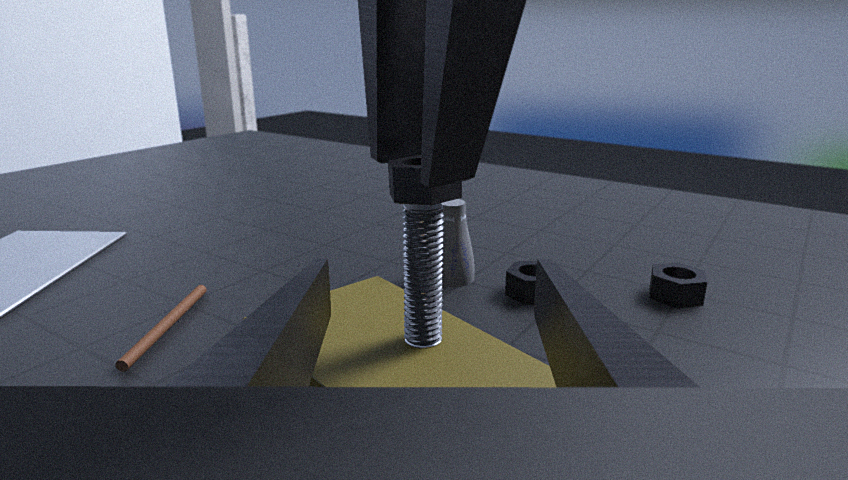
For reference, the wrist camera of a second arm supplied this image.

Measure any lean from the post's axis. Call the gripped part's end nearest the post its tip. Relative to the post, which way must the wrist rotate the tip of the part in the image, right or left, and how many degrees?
Left, 3 degrees
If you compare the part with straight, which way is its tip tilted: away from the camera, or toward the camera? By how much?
Toward the camera, 3 degrees
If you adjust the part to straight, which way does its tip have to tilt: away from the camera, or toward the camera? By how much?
Away from the camera, 3 degrees
